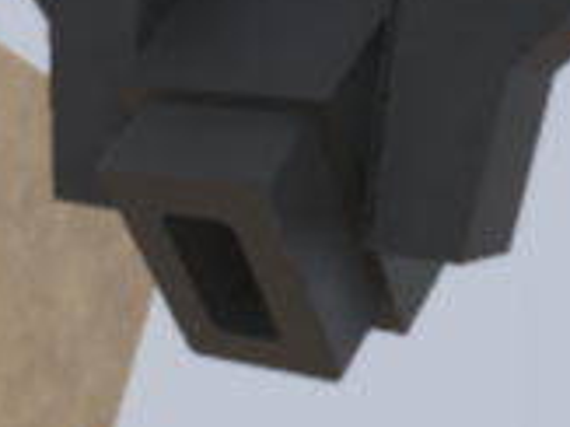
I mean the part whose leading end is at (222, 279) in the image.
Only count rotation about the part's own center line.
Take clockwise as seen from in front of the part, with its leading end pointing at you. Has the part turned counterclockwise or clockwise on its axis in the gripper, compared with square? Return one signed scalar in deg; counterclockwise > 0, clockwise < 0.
5

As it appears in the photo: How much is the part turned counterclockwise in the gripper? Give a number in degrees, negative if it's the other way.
5

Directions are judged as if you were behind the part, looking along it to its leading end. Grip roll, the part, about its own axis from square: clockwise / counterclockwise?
Clockwise
